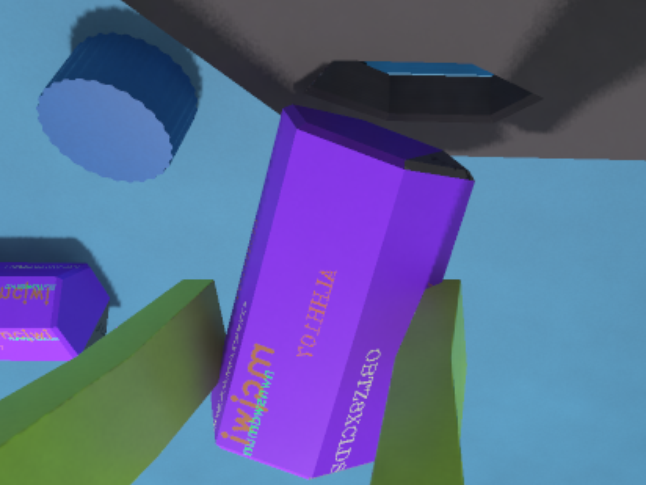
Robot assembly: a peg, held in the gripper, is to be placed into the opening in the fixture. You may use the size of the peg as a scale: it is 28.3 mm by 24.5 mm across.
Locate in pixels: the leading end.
(381, 137)

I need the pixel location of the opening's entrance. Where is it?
(423, 95)

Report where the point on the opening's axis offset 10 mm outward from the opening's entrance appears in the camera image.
(422, 164)

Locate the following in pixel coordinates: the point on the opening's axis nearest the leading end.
(422, 147)

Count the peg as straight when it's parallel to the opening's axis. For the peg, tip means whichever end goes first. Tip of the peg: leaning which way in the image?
Right

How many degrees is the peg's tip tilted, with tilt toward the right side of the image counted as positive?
15°

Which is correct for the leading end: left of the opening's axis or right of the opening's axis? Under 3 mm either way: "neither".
left

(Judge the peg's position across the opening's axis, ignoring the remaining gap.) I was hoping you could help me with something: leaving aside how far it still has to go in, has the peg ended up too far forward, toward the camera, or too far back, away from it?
forward

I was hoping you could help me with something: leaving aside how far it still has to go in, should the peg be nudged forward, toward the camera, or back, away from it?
back

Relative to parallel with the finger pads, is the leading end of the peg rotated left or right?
right

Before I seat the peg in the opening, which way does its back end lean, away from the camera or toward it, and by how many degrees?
Away from the camera, by 20 degrees.

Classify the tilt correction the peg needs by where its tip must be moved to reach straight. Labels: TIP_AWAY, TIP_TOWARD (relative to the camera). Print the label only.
TIP_AWAY
